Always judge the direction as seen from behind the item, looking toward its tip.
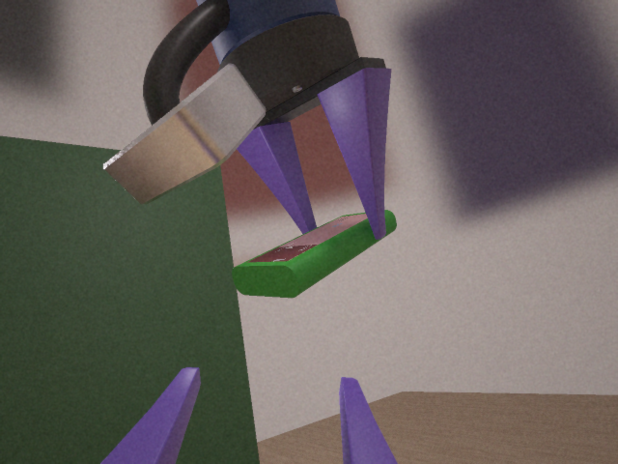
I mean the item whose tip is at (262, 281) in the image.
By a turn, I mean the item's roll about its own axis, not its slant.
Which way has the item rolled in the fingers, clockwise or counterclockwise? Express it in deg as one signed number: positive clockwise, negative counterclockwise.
-5

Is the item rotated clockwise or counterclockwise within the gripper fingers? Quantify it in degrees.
counterclockwise, 5 degrees
